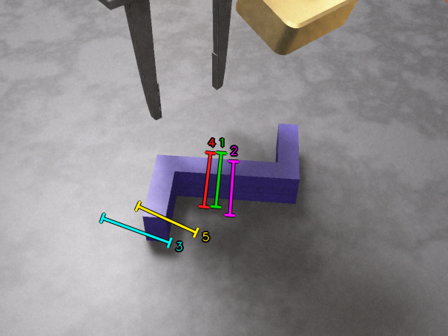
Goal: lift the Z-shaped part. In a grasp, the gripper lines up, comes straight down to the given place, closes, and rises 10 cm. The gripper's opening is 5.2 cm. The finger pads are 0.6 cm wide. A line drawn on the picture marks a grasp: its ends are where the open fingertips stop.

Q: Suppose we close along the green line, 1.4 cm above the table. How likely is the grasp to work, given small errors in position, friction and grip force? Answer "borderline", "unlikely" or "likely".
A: likely
